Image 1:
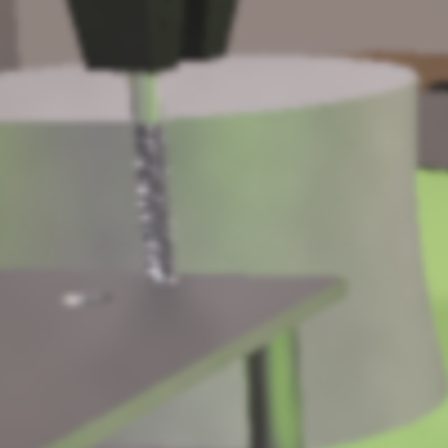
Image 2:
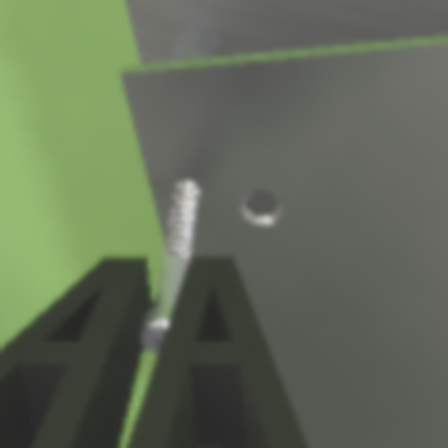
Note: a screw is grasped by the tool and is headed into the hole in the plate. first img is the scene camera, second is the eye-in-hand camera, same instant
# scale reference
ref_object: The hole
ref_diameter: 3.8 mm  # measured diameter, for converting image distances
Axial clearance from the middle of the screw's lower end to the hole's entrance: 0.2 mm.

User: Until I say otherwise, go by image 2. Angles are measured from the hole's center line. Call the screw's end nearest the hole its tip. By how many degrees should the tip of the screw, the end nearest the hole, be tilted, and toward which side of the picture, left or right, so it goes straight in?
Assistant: 3° to the right
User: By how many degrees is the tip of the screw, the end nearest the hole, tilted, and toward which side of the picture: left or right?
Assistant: 3° to the left
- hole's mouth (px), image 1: (87, 299)
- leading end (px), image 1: (161, 279)
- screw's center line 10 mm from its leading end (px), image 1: (152, 172)
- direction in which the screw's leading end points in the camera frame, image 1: [0.07, 0.97, 0.21]
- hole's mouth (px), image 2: (261, 207)
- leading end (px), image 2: (187, 190)
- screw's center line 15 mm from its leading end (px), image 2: (174, 266)
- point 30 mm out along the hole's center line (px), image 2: (232, 374)
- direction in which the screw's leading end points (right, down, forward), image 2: [-0.06, -0.56, 0.82]
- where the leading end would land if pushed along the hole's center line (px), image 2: (187, 189)
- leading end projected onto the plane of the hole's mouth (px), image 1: (161, 281)
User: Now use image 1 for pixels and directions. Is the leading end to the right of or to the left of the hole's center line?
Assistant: right
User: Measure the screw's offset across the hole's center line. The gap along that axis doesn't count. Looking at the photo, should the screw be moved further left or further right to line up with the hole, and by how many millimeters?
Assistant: Further left, 6.7 mm
